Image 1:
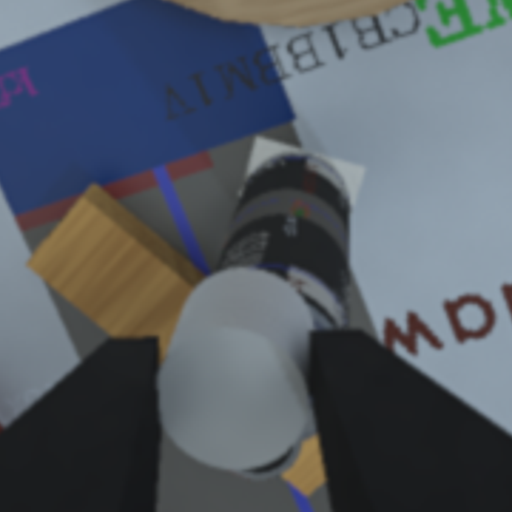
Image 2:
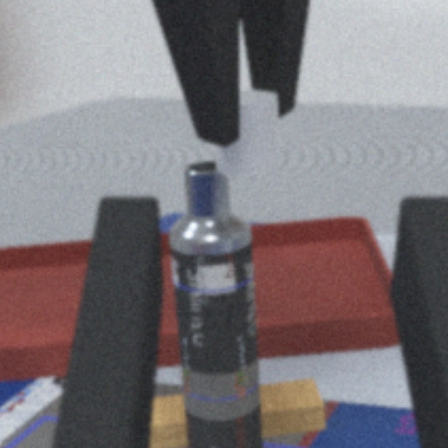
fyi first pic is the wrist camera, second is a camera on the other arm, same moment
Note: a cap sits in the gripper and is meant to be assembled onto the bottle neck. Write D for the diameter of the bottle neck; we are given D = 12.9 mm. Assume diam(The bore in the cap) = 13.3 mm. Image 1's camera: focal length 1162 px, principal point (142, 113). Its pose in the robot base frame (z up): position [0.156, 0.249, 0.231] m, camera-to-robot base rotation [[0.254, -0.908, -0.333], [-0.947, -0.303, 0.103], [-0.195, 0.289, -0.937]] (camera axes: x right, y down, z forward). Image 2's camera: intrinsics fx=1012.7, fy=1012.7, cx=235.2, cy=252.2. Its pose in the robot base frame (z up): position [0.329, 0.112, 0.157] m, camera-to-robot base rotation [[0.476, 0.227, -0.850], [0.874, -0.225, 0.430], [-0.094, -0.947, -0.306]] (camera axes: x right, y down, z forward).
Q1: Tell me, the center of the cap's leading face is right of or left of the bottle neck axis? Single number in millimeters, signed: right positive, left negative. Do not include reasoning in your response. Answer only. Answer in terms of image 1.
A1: -3.9

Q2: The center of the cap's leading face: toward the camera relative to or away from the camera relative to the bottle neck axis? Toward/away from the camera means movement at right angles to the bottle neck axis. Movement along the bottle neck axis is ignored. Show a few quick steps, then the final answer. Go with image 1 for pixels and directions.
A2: Image 1: leading end at (246, 330), bottle neck at (254, 438)
Image 2: leading end at (248, 168), bottle neck at (205, 166)
Let g be the gap along the axis, d the offset away from image 1's camera, and s the offset to the right in image 1
s ≈ -3.9 mm
In image 1 it looks -13.3 mm out along the axis: 0.48 g + 0.88 d + 0.02 s = -13.3
In image 2 it looks -1.3 mm out along the axis: 0.96 g + 0.24 d - 0.15 s = -1.3
Solving: g = 2.1 mm, d = -16.2 mm
Answer: toward
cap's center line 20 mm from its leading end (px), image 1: (231, 398)
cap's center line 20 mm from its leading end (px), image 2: (245, 98)
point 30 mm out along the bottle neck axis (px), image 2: (198, 65)
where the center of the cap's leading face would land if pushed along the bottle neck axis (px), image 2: (249, 175)
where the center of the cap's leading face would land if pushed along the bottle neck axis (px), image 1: (248, 324)
